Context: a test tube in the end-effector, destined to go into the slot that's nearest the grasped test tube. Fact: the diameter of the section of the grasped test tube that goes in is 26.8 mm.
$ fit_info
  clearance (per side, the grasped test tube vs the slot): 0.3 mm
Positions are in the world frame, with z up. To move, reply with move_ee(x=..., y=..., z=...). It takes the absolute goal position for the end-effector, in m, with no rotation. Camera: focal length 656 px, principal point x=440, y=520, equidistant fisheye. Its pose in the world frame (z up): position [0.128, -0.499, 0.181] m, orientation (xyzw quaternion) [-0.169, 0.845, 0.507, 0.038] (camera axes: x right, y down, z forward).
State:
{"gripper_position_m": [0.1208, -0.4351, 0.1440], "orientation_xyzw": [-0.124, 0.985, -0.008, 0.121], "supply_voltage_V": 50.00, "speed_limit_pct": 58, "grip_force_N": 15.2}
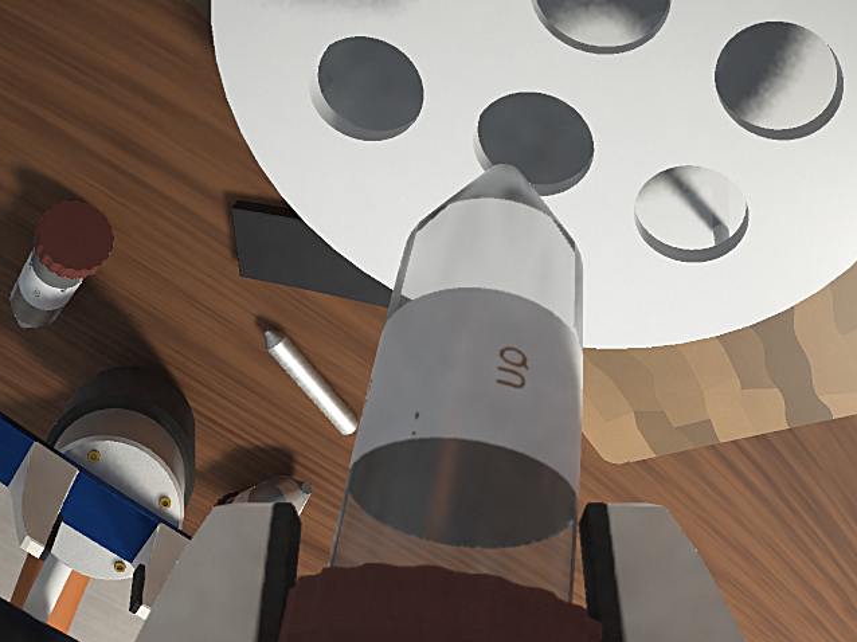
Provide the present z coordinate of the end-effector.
0.1440
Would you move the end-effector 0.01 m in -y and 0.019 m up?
move_ee(x=0.1208, y=-0.4451, z=0.1630)
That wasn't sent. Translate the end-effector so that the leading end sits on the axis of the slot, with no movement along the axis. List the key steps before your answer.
Now at [0.1208, -0.4351, 0.1440]
Move by [-0.0039, 0.0102, 0.0000]
x: 0.1208 - 0.0039 = 0.1169
y: -0.4351 + 0.0102 = -0.4249
z: 0.1440 + 0.0000 = 0.1440
Answer: move_ee(x=0.1169, y=-0.4249, z=0.1440)
